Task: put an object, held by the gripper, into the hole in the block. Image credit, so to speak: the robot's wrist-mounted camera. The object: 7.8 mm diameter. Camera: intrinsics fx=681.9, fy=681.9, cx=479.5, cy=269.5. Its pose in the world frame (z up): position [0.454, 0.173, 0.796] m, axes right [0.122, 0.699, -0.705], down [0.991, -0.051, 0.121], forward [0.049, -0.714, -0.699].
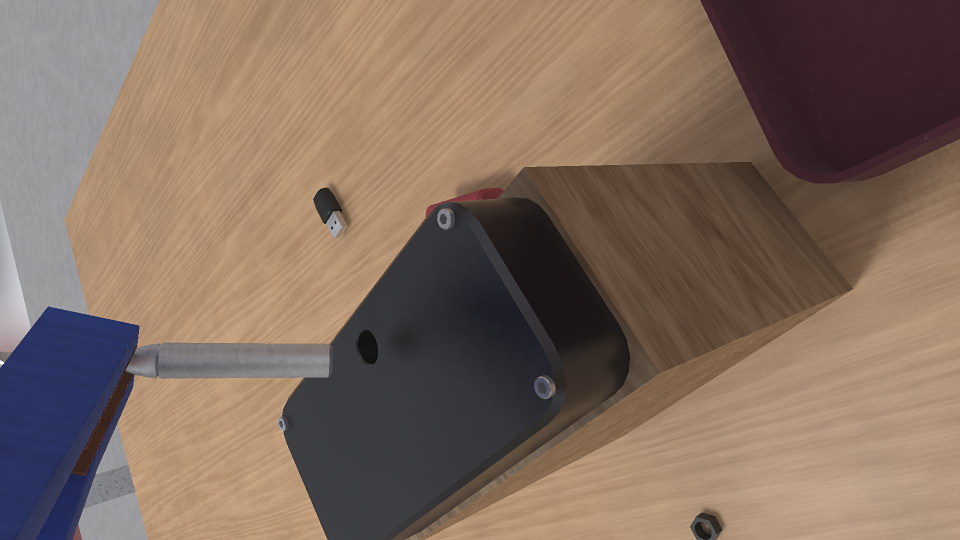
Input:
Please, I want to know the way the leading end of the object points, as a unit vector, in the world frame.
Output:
[0.17, 0.48, -0.86]

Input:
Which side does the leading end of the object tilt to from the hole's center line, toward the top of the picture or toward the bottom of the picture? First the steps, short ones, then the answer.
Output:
Leading end at (331, 360)
30 mm back along its center line: (192, 360)
If it were straight, that would be at (203, 392)
The difference has a component of 34.9 px toward the top of the picture
At about 4.76 px/mm, that's 34.9 / 4.76 = 7.3 mm
Its tail end leans asin(7.3 / 30) = 14° that way, so its leading end points toward the bottom of the picture
=> Down

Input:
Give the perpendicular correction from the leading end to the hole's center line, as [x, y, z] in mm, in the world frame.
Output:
[-0.9, -0.8, 0.0]

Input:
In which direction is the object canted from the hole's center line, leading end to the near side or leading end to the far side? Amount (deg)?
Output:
27° to the near side

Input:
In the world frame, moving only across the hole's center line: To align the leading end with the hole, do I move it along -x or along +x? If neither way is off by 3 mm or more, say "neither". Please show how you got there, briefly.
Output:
Move toward the bottom of the picture ≈ -1.0 mm, along [0.99, 0.17, 0.00]
Move to the far side ≈ 0.7 mm, along [0.17, -0.99, 0.00]
x: -1.0 × 0.99 + 0.7 × 0.17 = -0.9 mm
=> neither
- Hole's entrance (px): (367, 347)
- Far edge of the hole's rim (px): (357, 349)
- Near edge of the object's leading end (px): (332, 358)
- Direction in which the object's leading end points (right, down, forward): [0.96, 0.04, 0.27]
